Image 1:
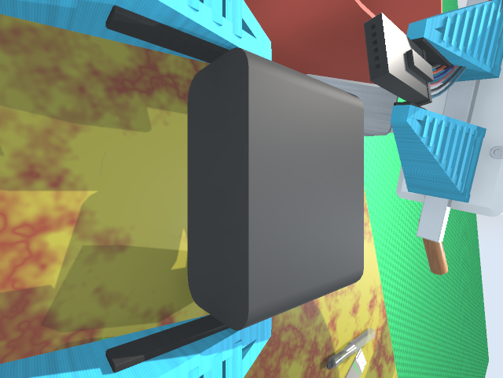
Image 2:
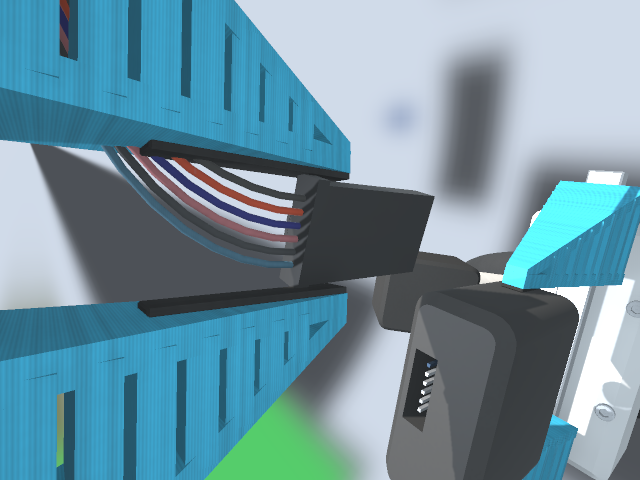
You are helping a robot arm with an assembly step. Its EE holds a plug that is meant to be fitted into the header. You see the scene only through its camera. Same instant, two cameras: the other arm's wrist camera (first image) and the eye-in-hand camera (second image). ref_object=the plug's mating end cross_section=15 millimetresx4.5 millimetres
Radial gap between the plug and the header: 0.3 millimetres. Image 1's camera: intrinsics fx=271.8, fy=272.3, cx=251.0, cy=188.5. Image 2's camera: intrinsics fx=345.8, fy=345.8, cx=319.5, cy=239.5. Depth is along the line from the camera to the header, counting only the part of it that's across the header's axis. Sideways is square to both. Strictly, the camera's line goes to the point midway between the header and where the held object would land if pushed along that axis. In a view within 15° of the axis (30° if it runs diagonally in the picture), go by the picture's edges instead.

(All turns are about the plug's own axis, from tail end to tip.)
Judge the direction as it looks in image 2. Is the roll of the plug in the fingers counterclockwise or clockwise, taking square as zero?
clockwise

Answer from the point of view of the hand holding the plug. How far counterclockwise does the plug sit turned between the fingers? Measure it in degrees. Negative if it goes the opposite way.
-18

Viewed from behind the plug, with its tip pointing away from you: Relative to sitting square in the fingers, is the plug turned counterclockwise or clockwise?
clockwise
